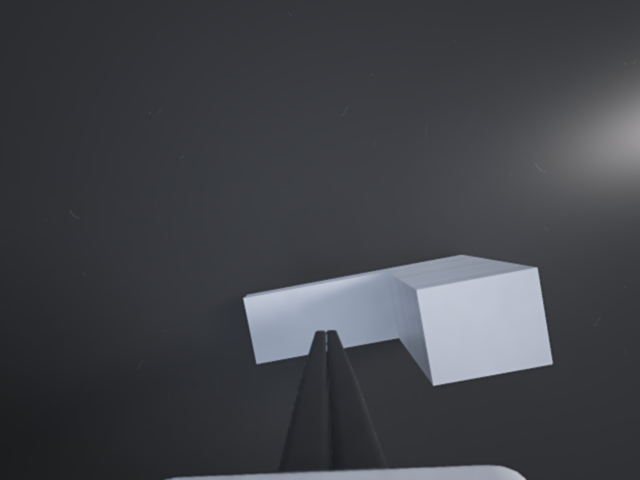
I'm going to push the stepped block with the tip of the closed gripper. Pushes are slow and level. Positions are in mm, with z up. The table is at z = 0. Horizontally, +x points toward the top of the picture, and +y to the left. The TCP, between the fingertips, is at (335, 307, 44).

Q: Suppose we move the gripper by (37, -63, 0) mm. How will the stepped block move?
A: It slides, and turns clockwise by about 20° (seen from above).

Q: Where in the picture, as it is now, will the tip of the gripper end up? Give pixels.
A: (445, 270)

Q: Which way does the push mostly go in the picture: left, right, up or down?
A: right

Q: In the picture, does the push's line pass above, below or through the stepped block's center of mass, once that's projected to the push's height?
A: Above it
